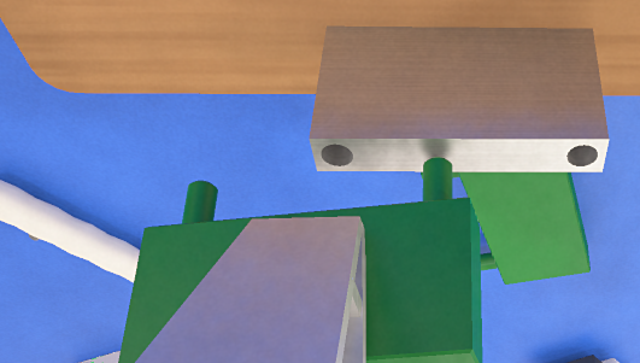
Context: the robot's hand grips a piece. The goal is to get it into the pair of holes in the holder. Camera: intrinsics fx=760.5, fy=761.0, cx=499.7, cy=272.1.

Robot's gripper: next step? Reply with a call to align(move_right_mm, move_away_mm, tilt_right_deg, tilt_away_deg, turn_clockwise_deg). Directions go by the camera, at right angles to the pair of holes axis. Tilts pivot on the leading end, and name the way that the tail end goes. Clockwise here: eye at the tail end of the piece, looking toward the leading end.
align(21.7, -6.4, -2, -9, 9)
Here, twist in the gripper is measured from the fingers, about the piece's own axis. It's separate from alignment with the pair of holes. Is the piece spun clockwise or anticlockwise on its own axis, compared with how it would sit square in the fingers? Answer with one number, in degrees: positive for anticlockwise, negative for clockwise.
4.8
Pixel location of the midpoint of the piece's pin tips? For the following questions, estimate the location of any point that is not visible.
[318, 174]
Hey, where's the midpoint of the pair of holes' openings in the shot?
[460, 155]
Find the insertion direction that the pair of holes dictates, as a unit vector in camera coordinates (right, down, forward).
[-0.03, -0.83, 0.56]
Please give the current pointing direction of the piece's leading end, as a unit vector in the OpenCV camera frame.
[-0.03, -0.90, 0.43]
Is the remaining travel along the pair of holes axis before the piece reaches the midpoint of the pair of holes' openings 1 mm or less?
yes
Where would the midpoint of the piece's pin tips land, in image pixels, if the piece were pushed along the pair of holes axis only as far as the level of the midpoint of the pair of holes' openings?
[319, 170]
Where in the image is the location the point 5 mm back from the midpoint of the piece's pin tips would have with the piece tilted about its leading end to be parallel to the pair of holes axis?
[315, 199]
